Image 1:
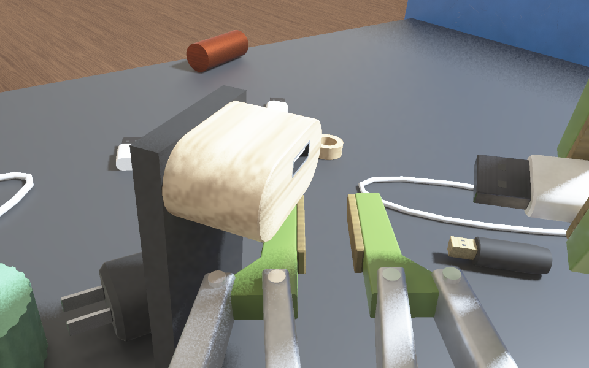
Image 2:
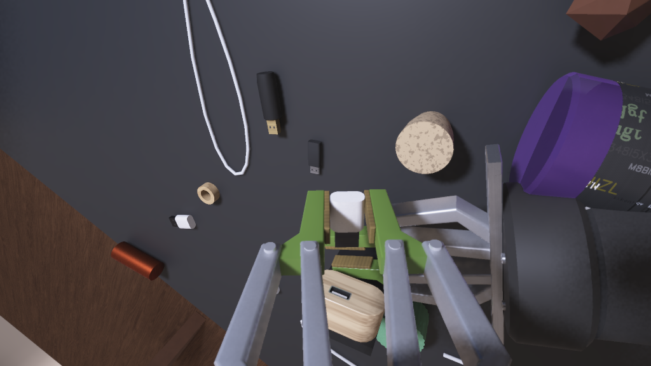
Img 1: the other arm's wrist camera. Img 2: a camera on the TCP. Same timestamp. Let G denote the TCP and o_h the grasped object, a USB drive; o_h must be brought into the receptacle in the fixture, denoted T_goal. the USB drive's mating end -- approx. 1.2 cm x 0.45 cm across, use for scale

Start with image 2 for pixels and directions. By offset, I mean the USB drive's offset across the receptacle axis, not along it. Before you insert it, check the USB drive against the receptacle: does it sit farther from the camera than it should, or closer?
Closer

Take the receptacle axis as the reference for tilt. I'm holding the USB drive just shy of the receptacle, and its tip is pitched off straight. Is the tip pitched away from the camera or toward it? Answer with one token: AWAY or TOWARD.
AWAY

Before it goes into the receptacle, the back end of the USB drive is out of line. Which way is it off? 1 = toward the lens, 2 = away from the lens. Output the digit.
1

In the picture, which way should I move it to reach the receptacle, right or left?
right

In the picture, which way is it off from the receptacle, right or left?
left

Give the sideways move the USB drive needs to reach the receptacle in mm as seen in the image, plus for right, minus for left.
+1.5 mm

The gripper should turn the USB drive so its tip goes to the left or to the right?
So the tip goes to the left.

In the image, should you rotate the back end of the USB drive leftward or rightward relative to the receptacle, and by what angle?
Rightward, 7.0°

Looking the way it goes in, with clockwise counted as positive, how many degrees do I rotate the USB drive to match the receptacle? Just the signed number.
+22.4

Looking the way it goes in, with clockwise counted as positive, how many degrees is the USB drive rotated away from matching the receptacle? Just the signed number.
-22.4

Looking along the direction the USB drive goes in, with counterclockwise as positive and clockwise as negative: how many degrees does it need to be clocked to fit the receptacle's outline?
-22.4°
